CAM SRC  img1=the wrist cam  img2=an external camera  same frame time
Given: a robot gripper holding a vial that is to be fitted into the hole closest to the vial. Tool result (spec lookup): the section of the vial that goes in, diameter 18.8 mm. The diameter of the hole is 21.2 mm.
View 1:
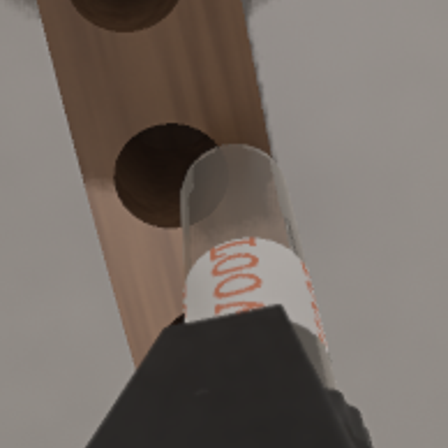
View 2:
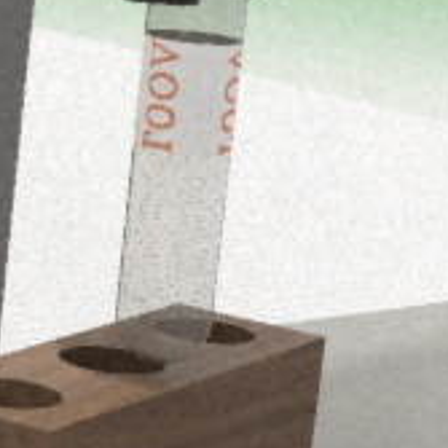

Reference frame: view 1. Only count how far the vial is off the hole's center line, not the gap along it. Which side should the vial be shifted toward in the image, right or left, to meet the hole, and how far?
Left, 11 mm

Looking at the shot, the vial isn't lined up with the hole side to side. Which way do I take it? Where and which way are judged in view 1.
Left
